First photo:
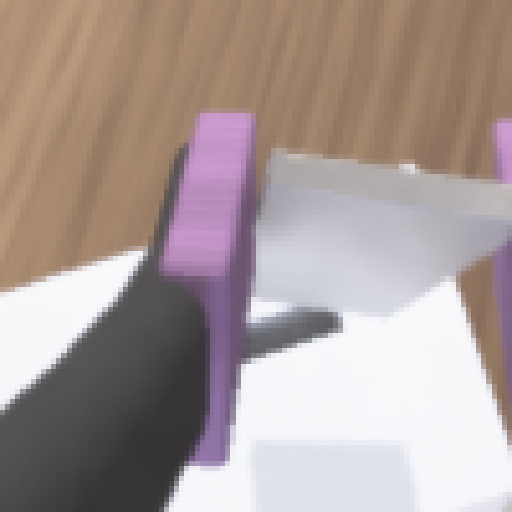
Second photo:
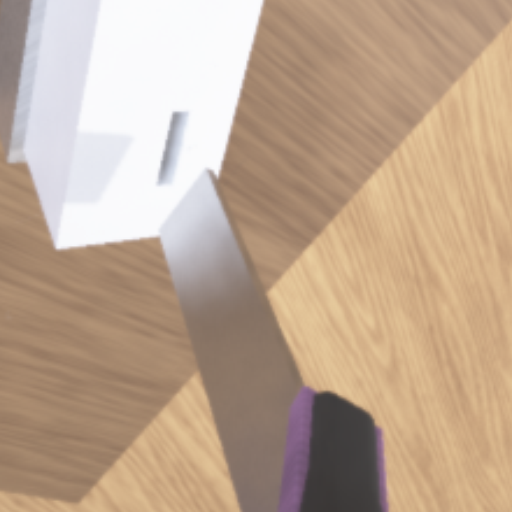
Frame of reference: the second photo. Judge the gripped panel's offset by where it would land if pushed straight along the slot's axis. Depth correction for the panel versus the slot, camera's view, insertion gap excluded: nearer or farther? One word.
nearer
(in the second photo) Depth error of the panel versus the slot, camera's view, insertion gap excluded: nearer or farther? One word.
farther
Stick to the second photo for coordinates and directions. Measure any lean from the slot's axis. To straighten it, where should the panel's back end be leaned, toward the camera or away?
It should be leaned away from the camera.
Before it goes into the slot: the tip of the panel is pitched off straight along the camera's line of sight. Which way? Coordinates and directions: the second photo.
Away from the lens
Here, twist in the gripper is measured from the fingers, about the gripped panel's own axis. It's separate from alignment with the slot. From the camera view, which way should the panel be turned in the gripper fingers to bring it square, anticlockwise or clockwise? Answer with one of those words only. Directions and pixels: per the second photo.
anticlockwise
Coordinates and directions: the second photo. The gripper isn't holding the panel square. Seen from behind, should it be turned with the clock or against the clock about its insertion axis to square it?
It should be turned against the clock.
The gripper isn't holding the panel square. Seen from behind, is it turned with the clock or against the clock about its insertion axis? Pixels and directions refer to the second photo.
It's turned with the clock.
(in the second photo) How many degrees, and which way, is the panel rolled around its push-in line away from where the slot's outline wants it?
23.6° clockwise.
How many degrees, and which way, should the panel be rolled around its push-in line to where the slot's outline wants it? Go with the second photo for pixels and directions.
23.6° counterclockwise.
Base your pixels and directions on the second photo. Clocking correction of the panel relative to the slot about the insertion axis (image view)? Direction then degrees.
CCW 23.6 deg
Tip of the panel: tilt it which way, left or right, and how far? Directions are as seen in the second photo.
6.7° to the left
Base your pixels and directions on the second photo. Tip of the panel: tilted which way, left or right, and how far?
6.7° to the right
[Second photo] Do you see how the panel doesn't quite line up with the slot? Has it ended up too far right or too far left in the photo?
It's ended up too far left.
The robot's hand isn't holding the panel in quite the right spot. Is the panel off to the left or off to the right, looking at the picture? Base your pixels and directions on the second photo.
It's off to the left.
